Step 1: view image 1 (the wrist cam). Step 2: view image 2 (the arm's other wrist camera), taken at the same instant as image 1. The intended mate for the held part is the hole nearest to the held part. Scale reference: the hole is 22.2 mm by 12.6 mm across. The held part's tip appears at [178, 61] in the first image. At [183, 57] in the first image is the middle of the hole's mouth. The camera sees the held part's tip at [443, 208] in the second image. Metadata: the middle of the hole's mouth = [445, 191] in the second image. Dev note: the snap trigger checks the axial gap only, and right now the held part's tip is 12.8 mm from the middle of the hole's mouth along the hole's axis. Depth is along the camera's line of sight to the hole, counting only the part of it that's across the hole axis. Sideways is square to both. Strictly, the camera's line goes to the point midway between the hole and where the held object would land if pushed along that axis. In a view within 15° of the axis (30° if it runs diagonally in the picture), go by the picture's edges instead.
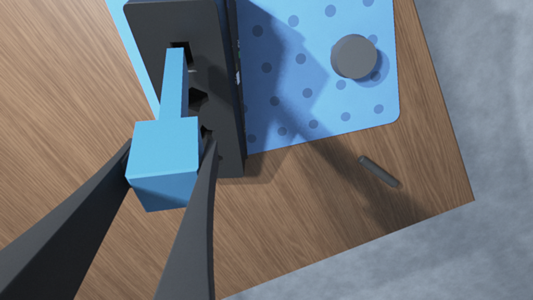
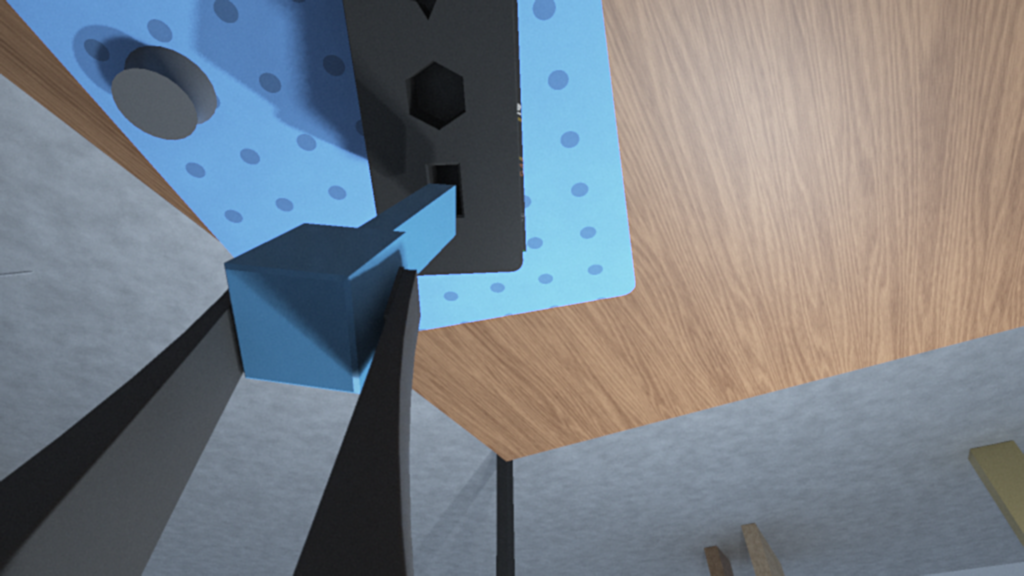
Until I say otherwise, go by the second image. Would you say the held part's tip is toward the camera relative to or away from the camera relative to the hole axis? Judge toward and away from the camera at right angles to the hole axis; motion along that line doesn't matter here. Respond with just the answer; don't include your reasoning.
away
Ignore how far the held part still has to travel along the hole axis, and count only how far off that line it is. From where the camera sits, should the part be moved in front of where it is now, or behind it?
in front
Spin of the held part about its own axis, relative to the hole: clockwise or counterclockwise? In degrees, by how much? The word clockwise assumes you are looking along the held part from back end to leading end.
clockwise, 4°
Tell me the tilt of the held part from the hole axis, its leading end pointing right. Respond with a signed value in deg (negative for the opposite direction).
10
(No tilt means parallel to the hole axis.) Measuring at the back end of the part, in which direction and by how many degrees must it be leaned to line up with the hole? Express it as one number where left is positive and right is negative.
-10°
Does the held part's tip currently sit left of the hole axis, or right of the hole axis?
right
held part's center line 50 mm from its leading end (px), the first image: [175, 105]
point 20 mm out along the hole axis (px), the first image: [177, 71]
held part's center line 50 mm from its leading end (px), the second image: [397, 246]
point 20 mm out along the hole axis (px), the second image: [439, 204]
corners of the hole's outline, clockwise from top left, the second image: [427, 166], [457, 164], [462, 215], [433, 216]
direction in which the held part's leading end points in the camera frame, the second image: [0.18, -0.38, 0.91]
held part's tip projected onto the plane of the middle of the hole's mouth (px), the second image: [446, 200]
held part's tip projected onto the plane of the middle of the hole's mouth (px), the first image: [182, 52]
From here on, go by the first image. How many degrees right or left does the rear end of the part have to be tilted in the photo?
10° left.
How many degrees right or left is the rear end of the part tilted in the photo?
10° right.
